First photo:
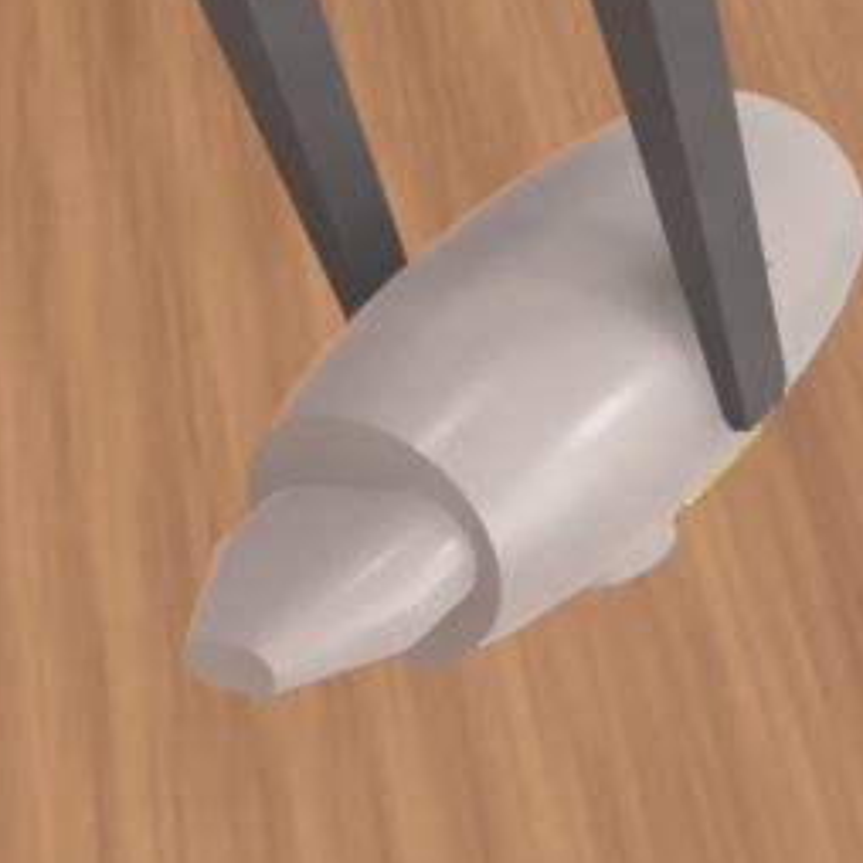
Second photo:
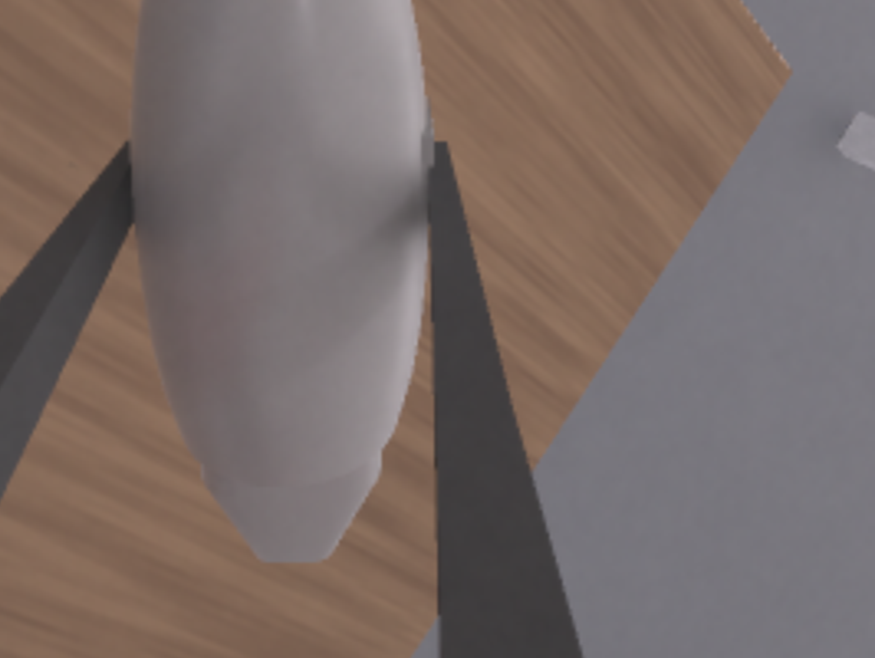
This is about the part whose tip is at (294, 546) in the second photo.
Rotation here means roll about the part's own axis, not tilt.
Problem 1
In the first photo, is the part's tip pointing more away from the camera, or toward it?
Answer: toward
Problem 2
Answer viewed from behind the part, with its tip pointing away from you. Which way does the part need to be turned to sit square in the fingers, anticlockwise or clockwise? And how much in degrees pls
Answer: 3° clockwise
